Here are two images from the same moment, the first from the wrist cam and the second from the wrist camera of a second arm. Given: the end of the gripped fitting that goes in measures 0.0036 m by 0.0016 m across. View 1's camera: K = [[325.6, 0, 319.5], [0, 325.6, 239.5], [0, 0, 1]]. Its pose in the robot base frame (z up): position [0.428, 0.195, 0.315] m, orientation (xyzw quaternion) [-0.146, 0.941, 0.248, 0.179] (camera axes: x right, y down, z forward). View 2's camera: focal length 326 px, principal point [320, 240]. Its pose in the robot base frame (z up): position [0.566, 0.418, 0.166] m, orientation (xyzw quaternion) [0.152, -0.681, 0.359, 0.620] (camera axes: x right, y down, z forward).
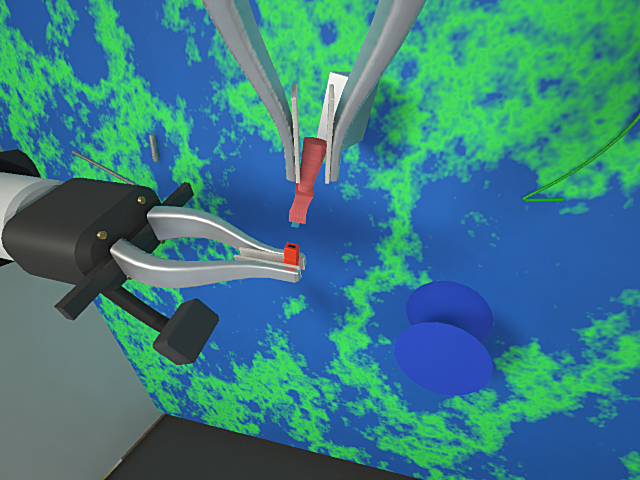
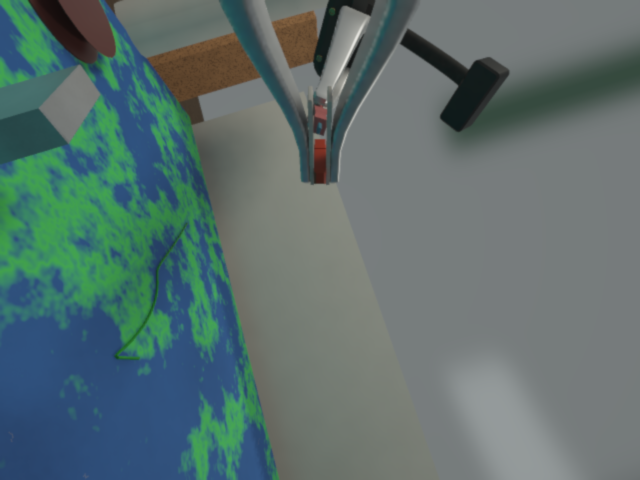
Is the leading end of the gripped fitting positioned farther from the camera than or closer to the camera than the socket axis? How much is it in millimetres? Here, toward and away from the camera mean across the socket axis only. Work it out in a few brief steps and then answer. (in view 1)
View 1: leading end at [295, 226], socket at [291, 246]
View 2: leading end at [318, 131], socket at [319, 145]
Let g be the gap along the axis, d the offset away from view 1's camera, and s the offset to the right in view 1
s ≈ 1.3 mm
In view 1 it looks 10.1 mm out along the axis: 0.69 g + 0.72 d = 10.1
In view 2 it looks -0.6 mm across the axis (right is positive): -0.95 d - 0.3 s = -0.6
Solving: g = 14.4 mm, d = 0.2 mm
Final answer: farther, 0.2 mm

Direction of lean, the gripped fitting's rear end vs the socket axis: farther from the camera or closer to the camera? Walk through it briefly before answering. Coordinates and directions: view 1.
If it were straight, the gripped fitting would be seen about 48° from end-on
It's seen about 45° from end-on
Its rear end leans 48 - 45 = 3° closer to the camera, so its leading end points farther from the camera
Final answer: closer

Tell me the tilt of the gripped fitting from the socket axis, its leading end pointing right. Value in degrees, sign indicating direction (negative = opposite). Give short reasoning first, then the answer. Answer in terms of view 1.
Leading end at [295, 226]
30 mm back along its center line: [307, 178]
If it were straight, that would be at [297, 175]
The difference has a component of 10.4 px right
At about 2.32 px/mm, that's 10.4 / 2.32 = 4.5 mm
Its rear end leans asin(4.5 / 30) = 9° that way, so its leading end points left
Final answer: -9

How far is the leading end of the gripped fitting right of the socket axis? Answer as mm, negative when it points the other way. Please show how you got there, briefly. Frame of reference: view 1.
Leading end at [295, 226], socket at [291, 246]
Gap along the axis ≈ 14.3 mm
Pushed straight in, it lands at [294, 246]
Its miss has a component of 2.5 px right
Scale that way ≈ 1.9 px/mm
Offset = 2.5 / 1.9 = 1.3 mm
Final answer: 1.3

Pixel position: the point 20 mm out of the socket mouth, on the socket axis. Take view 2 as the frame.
[319, 122]

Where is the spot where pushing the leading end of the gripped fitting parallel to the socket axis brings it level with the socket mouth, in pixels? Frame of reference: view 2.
[318, 147]
